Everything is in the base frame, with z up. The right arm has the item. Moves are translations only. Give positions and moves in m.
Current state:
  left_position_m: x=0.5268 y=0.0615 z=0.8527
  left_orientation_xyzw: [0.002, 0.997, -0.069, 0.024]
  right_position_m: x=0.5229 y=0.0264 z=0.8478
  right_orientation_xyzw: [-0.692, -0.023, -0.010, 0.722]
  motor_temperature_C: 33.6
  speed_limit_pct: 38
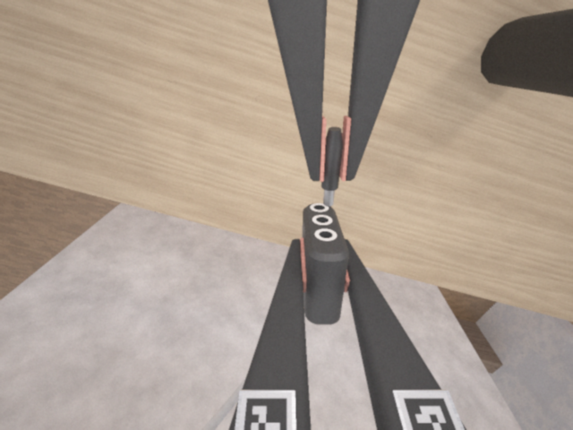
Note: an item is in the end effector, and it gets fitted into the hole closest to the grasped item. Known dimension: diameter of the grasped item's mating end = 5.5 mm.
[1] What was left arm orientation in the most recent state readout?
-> [0.002, 0.997, -0.069, 0.024]
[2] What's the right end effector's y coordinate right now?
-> 0.0264
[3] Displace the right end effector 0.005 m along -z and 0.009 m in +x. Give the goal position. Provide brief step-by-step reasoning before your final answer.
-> Now at x=0.5229 y=0.0264 z=0.8478
Move by x=0.0090 y=0.0000 z=-0.0050
x: 0.5229 + 0.0090 = 0.5319
y: 0.0264 + 0.0000 = 0.0264
z: 0.8478 - 0.0050 = 0.8428
Final answer: x=0.5319 y=0.0264 z=0.8428
